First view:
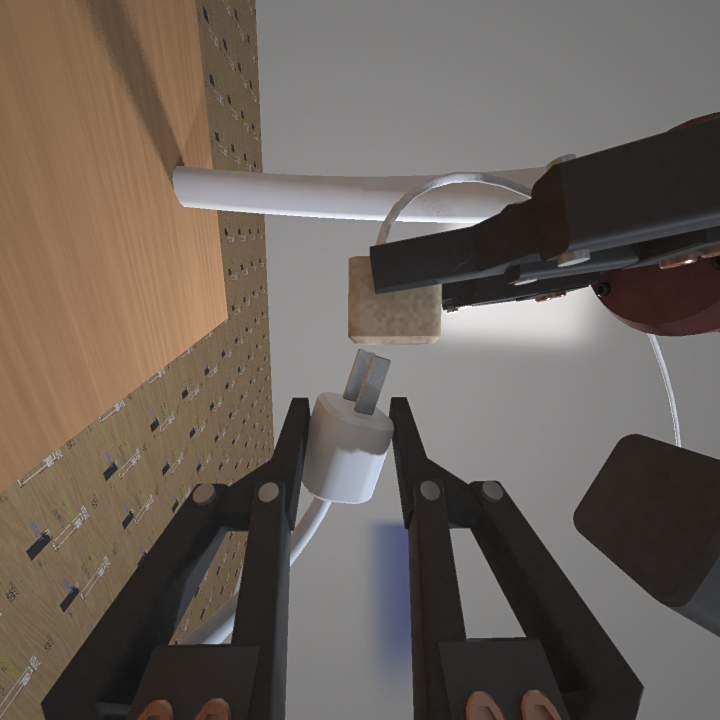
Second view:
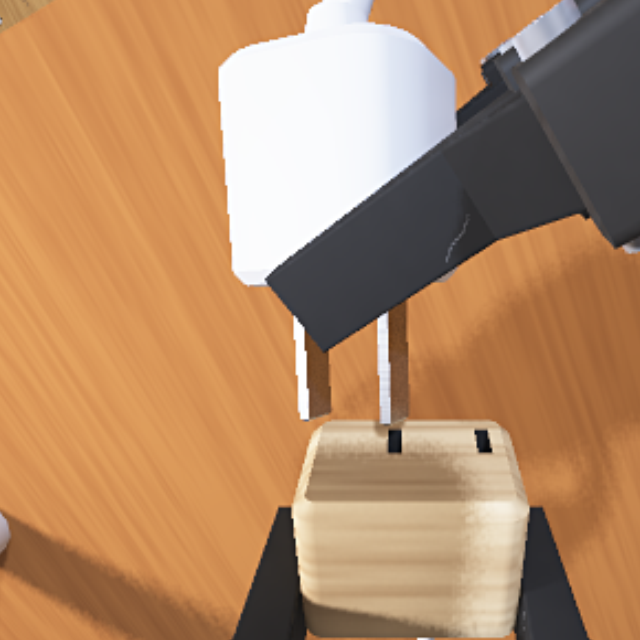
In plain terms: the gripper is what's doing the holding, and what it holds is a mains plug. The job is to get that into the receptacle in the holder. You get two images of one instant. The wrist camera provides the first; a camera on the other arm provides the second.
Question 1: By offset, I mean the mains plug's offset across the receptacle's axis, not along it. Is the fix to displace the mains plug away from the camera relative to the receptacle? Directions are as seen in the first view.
No
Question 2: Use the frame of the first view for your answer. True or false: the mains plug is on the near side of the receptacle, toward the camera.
False
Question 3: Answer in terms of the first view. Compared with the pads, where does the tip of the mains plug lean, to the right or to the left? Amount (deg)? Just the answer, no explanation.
Right, 18°
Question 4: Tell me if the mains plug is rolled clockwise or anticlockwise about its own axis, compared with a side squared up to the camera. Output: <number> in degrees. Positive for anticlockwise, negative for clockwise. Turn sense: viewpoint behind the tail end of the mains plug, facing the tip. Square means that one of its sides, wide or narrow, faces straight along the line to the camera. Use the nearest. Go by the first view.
-25
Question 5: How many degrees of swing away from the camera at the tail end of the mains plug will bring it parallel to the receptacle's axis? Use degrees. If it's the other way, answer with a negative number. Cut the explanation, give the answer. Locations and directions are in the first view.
-1
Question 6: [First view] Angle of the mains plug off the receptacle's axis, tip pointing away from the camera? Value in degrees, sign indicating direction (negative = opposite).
-1
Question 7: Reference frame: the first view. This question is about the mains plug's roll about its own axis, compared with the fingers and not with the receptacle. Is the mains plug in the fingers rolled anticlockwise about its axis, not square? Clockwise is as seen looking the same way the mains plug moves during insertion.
No
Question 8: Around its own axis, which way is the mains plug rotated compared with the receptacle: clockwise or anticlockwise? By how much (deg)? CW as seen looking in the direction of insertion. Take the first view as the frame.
Clockwise, 23°
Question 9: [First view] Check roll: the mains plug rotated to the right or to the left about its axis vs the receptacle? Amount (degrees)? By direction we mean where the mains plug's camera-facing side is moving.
Right, 23°
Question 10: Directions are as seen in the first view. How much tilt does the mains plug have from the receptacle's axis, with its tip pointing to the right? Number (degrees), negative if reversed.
19
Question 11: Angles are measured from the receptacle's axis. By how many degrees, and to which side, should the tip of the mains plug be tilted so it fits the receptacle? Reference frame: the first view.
19° to the left
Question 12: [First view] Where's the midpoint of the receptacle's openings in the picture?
(377, 343)
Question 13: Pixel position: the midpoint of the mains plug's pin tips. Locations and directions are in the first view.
(374, 353)
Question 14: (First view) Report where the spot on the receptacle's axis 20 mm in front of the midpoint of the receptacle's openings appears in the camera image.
(376, 411)
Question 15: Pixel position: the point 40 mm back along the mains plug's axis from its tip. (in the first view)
(336, 464)
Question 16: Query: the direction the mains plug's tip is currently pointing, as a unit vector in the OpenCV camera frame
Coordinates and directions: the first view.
[0.32, -0.95, -0.06]
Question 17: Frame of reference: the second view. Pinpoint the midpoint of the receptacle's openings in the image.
(438, 441)
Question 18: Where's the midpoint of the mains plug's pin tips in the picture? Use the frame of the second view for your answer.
(354, 419)
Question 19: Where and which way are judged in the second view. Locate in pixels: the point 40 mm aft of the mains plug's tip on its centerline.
(341, 115)
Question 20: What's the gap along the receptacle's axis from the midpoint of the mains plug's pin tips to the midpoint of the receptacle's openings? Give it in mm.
3.2 mm
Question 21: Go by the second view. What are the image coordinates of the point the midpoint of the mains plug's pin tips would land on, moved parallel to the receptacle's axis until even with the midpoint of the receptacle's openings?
(355, 439)
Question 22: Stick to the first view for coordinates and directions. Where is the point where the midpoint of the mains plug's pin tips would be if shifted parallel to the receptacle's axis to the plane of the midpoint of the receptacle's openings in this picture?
(374, 344)
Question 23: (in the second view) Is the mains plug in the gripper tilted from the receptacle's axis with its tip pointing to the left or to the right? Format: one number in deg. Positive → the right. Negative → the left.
1
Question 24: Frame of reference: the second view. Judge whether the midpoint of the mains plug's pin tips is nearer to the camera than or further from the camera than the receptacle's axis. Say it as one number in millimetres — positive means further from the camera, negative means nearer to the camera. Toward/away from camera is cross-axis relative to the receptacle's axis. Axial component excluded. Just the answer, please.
0.9
